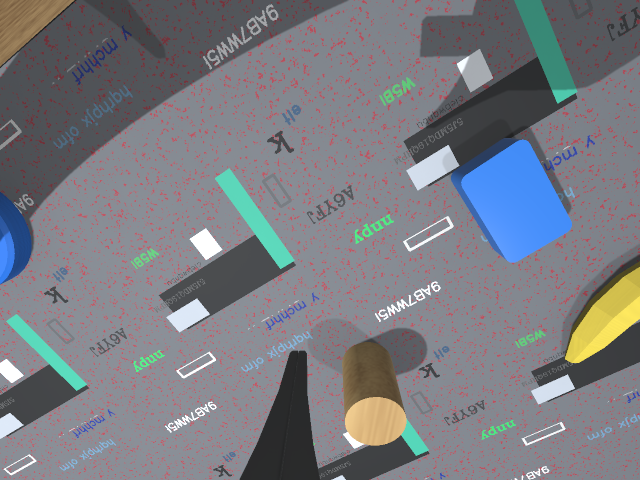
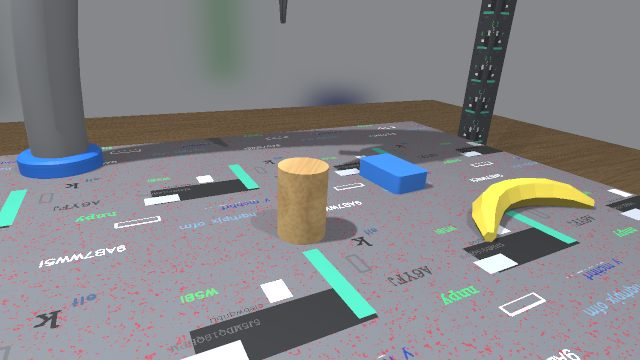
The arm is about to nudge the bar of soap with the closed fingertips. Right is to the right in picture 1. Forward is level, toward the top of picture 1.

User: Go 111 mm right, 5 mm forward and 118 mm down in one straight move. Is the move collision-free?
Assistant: Yes.
